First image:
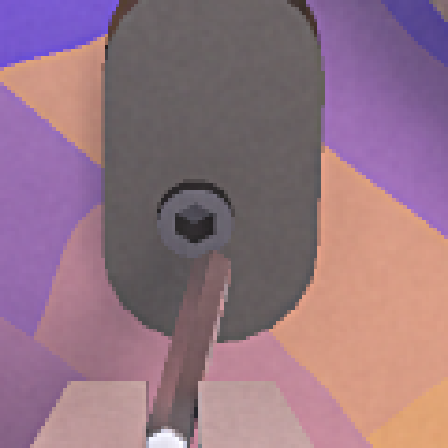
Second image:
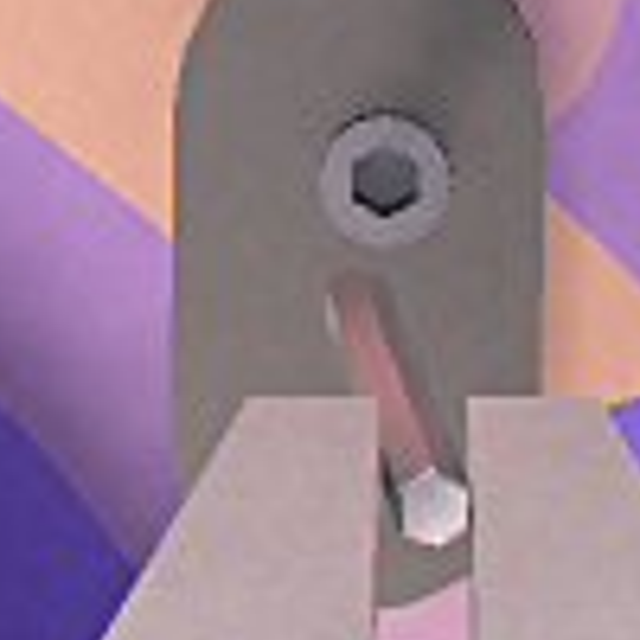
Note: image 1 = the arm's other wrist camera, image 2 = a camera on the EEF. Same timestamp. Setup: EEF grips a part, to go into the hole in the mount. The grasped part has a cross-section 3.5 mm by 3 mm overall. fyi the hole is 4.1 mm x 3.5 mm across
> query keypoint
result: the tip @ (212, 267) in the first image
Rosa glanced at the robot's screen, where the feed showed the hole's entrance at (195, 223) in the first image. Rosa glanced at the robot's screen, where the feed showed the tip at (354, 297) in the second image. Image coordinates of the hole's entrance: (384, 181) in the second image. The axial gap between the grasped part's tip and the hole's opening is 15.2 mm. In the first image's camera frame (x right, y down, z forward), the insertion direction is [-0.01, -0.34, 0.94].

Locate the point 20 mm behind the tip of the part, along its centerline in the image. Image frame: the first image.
(186, 370)

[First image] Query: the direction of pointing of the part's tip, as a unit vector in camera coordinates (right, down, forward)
[0.11, -0.25, 0.96]

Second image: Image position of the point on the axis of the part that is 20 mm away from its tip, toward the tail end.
(400, 417)

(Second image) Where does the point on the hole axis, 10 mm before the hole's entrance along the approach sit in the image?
(382, 209)

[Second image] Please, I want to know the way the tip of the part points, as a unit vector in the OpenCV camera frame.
[-0.12, -0.10, 0.99]

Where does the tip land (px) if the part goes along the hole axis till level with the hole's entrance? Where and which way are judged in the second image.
(360, 248)

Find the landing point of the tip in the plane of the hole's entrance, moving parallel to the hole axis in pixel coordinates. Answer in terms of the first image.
(210, 188)

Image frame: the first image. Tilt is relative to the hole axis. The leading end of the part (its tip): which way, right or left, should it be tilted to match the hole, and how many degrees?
Left, 7°

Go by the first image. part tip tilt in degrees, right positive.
7

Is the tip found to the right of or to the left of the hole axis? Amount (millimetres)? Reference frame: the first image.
1 mm right

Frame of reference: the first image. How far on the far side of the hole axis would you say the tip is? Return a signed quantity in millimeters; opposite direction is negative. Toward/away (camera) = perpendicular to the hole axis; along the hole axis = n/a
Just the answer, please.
-4

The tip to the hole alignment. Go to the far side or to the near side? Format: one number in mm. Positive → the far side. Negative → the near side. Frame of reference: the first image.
4

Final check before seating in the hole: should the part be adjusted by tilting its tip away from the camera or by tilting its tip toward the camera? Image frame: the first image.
It should be adjusted by tilting its tip 6° toward the camera.

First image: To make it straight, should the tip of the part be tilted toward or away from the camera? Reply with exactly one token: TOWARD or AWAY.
TOWARD

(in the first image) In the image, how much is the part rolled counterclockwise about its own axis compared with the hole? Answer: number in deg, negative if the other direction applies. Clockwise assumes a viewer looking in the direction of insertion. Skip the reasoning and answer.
1
